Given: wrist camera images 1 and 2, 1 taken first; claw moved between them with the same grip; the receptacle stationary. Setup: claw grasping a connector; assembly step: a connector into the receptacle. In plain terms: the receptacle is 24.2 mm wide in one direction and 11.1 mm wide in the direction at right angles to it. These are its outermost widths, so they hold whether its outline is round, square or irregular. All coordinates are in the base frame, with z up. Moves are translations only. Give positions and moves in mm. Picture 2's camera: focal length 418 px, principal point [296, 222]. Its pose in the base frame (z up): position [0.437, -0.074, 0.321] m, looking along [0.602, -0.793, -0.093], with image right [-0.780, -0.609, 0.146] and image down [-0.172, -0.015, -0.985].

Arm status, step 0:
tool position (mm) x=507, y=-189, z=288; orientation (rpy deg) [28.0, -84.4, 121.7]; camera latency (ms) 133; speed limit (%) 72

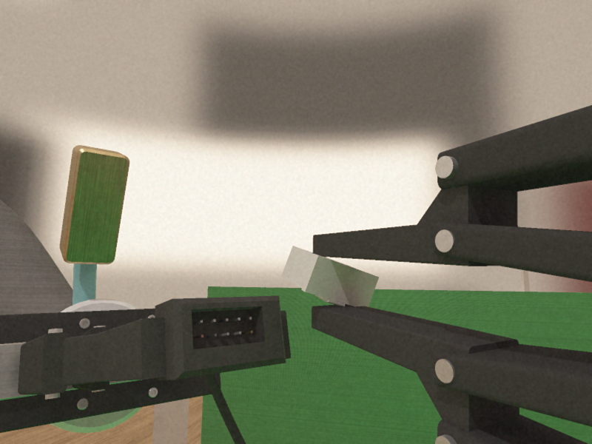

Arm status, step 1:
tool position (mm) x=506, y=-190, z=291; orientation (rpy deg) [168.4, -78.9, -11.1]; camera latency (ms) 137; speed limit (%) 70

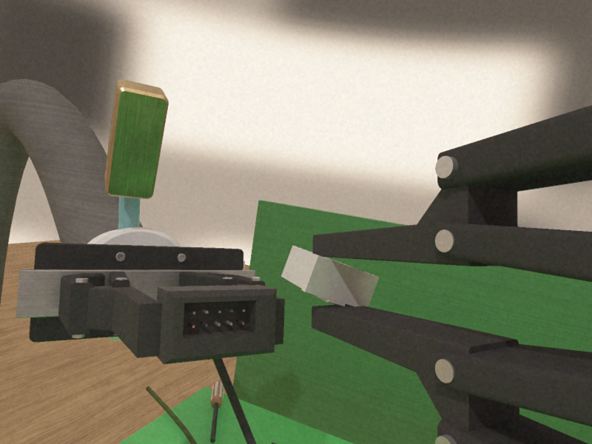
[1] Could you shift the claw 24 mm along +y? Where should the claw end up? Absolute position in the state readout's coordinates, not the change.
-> x=506, y=-166, z=291
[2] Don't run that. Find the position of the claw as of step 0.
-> x=507, y=-189, z=288
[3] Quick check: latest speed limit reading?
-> 70%
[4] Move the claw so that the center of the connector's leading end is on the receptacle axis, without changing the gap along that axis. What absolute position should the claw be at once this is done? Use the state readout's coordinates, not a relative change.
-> x=515, y=-161, z=274
